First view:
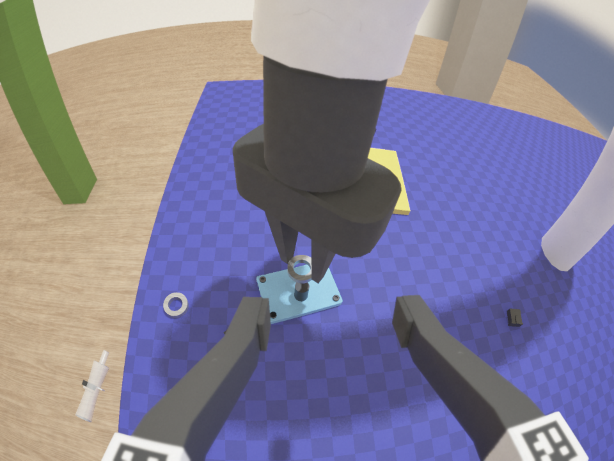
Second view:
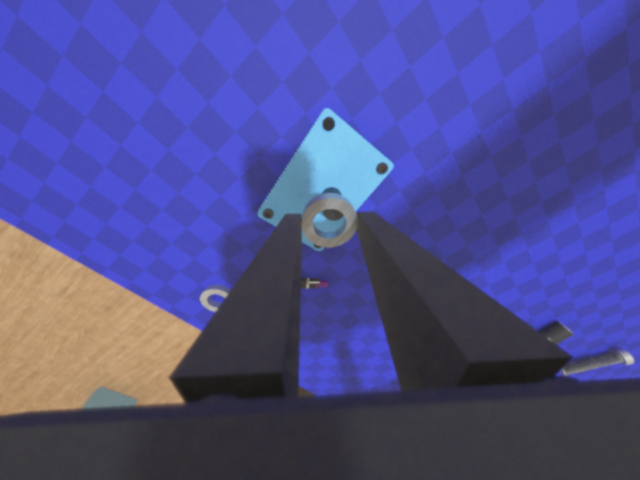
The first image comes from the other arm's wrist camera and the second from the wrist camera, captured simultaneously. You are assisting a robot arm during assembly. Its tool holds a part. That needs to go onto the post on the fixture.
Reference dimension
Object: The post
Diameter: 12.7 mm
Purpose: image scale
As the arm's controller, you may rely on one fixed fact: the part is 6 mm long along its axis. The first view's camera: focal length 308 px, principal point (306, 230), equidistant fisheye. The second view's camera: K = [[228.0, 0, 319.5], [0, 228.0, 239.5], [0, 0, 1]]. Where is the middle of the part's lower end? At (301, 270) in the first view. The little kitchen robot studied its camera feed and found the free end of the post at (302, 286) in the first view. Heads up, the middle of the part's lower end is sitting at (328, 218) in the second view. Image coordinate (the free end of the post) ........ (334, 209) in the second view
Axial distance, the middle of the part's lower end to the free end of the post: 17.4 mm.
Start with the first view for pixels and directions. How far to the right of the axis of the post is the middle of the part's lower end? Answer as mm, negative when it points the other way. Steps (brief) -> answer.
Leading end at (301, 270), post at (302, 286)
Gap along the axis ≈ 17.4 mm
Pushed straight on, it lands at (300, 280)
Its miss has a component of 2.3 px to the left
Scale that way ≈ 1.14 px/mm
Offset = 2.3 / 1.14 = 2.0 mm
=> -2.0
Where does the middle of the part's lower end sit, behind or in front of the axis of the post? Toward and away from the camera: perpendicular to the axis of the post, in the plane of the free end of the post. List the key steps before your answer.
The first view: leading end at (301, 270), post at (302, 286)
The second view: leading end at (328, 218), post at (334, 209)
Let g be the gap along the axis, d the offset away from the first view's camera, and s the offset to the right in the first view
s ≈ -2.0 mm
In the first view it looks 12.8 mm out along the axis: 0.47 g + 0.88 d + 0.01 s = 12.8
In the second view it looks 3.0 mm out along the axis: 0.41 g - 0.88 d - 0.24 s = 3.0
Solving: g = 17.4 mm, d = 5.3 mm
=> behind
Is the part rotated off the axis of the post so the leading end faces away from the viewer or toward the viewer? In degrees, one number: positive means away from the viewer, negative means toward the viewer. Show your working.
Leading end at (301, 270)
10 mm back along its center line: (302, 264)
If it were straight, that would be at (302, 264)
The difference has a component of 0.4 px toward the viewer
At about 1.05 px/mm, that's 0.4 / 1.05 = 0.4 mm
Its back end leans asin(0.4 / 10) = 2° that way, so its leading end points away from the viewer
=> 2
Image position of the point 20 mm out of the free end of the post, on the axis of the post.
(303, 274)
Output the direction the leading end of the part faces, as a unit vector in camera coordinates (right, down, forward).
[-0.06, 0.59, 0.81]
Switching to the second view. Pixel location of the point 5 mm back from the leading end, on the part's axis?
(329, 223)
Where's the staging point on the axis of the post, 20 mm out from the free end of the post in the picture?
(338, 227)
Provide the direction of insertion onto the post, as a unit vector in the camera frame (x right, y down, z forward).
[-0.05, -0.52, 0.86]
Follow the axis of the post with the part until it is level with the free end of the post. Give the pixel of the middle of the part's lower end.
(326, 203)
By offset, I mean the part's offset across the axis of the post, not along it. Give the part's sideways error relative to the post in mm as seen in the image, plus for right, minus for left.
-3.5 mm
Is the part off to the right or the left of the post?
It's off to the left.
